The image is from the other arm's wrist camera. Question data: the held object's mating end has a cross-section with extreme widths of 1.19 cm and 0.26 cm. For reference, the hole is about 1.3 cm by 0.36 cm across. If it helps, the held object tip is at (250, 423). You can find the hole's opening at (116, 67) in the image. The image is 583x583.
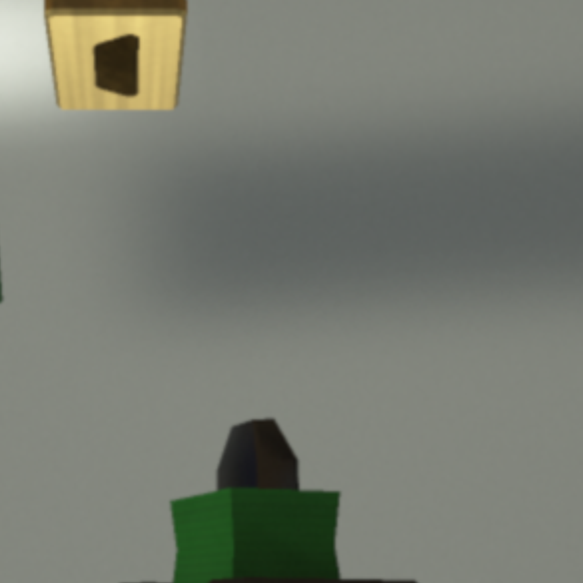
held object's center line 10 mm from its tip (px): (252, 552)
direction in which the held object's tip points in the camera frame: [0.00, -0.97, 0.23]
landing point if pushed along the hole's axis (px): (242, 83)

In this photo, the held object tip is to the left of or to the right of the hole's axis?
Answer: right

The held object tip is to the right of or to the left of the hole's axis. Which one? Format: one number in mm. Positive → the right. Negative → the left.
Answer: 10

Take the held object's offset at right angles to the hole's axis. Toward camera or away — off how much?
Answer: 4 mm away from the camera.

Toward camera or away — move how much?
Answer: 4 mm toward the camera.

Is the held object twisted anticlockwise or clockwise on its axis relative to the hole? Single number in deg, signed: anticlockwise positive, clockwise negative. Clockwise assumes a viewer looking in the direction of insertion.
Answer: -19
